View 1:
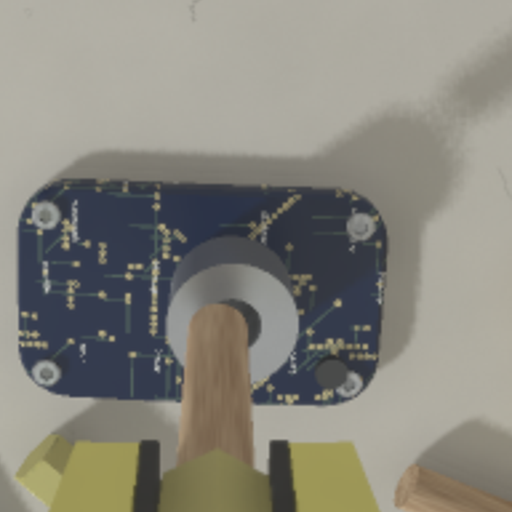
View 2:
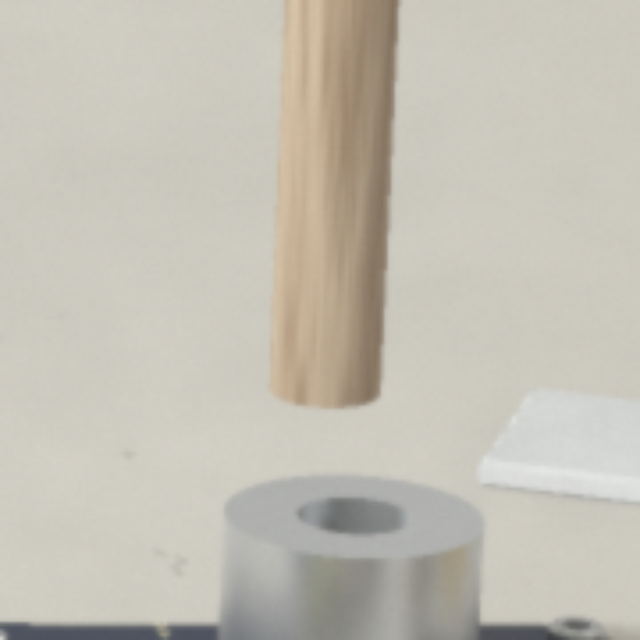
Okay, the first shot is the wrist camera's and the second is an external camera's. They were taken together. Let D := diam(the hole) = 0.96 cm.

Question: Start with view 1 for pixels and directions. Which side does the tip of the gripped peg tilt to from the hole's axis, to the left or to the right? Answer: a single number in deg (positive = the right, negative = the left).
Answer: 0
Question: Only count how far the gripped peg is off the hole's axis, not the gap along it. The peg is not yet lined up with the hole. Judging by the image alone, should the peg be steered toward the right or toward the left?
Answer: Toward the right
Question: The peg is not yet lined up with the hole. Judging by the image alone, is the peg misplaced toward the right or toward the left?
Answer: Toward the left
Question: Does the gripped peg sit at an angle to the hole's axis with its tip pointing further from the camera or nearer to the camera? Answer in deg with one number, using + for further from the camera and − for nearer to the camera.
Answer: 0
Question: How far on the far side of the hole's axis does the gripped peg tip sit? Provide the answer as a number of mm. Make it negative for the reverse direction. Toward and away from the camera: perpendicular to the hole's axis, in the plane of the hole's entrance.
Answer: -3.1
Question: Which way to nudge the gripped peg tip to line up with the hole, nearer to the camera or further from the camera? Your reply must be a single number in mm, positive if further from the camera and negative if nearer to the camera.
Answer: 3.1
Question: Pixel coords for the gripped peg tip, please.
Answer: (217, 331)
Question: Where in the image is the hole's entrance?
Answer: (232, 326)
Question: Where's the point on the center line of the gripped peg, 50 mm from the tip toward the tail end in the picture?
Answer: (215, 491)
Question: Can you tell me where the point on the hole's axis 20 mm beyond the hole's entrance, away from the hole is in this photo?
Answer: (234, 374)
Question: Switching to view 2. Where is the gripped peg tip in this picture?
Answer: (325, 391)
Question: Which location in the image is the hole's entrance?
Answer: (354, 515)
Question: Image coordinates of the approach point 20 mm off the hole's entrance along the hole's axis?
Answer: (366, 286)
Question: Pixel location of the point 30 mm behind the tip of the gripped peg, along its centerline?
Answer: (340, 41)
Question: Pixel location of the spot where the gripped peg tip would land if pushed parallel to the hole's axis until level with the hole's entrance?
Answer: (319, 504)
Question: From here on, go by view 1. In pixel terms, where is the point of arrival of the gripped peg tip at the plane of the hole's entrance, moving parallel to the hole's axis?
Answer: (217, 309)
